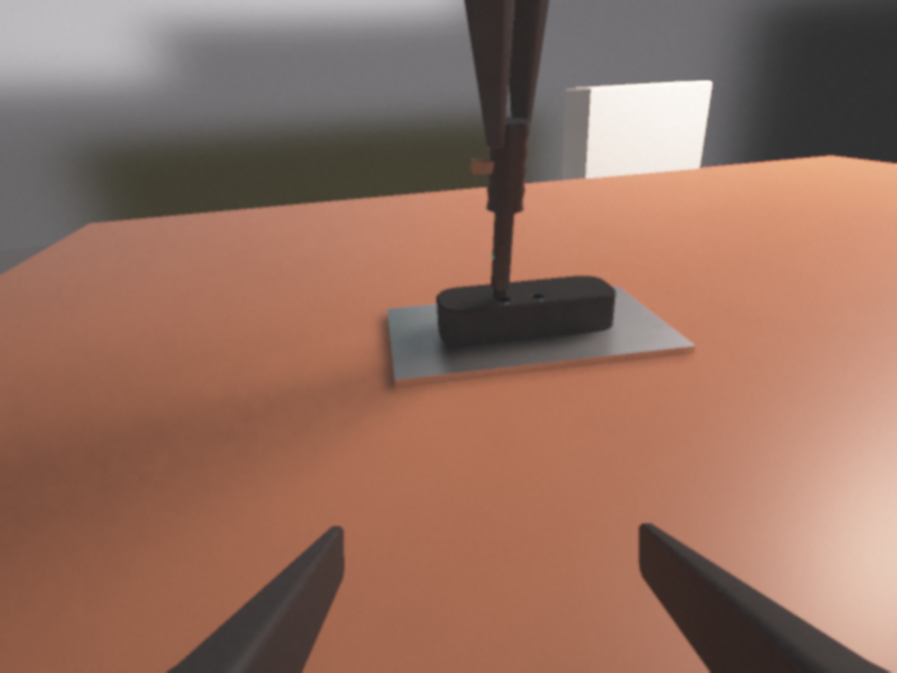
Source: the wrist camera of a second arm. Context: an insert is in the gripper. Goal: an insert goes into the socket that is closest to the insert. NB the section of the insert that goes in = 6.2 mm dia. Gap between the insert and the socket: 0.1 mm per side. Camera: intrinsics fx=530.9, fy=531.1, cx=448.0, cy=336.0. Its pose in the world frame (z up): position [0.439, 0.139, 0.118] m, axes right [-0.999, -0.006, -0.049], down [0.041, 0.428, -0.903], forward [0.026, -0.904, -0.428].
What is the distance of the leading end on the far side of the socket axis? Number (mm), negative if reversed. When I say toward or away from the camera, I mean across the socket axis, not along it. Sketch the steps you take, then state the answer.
Leading end at (499, 297), socket at (503, 299)
Gap along the axis ≈ 1.3 mm
Pushed straight in, it lands at (499, 299)
Its miss has a component of 0.2 px away from the camera
Scale that way ≈ 0.76 px/mm
Offset = 0.2 / 0.76 = 0.3 mm
So: 0.3

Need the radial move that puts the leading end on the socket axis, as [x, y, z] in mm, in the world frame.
[-2.2, 0.5, 0.0]

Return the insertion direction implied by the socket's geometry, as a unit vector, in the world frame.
[0.00, 0.00, -1.00]

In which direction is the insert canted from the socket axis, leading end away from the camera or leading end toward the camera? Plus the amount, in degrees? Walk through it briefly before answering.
If it were straight, the insert would be seen about 69° from end-on
It's seen about 63° from end-on
Its tail end leans 69 - 63 = 6° toward the camera, so its leading end points away from the camera
So: 6° away

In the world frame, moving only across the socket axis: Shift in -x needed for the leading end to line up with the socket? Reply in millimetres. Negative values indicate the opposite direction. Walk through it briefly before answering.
Move right ≈ 2.2 mm, along [-1.00, 0.08, 0.00]
Move away from the camera ≈ -0.3 mm, along [-0.08, -1.00, 0.00]
x: 2.2 × -1.0 + -0.3 × -0.08 = -2.2 mm
So: 2.2

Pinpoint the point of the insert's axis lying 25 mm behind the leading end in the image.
(502, 248)

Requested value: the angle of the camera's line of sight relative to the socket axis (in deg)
68

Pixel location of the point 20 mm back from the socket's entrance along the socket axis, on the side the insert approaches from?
(503, 260)

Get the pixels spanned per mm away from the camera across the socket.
0.8

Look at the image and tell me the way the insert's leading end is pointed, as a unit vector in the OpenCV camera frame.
[-0.01, 0.86, 0.52]

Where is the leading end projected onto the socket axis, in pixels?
(503, 297)
